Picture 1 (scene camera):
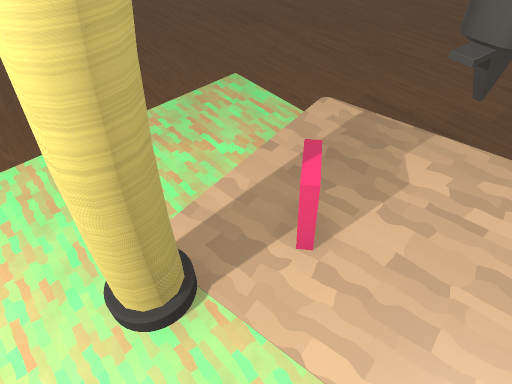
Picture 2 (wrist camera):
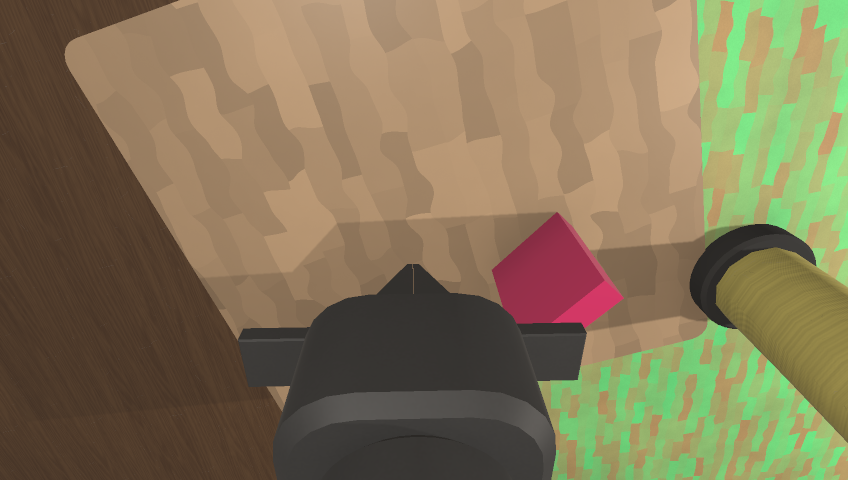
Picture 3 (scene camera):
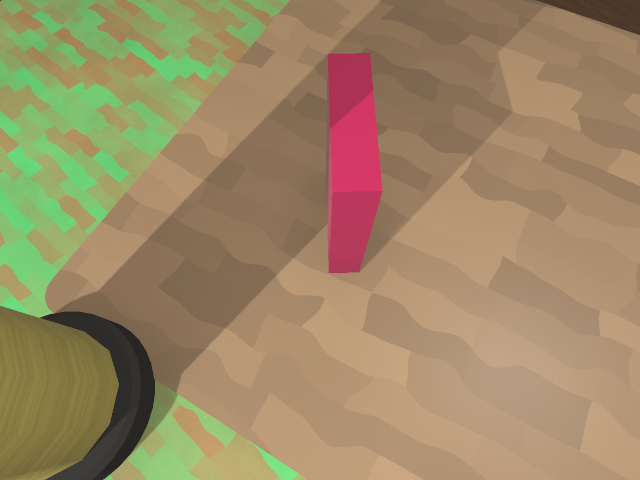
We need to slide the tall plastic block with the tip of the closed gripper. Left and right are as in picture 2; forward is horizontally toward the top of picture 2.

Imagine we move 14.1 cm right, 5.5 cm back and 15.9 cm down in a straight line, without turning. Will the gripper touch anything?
Yes
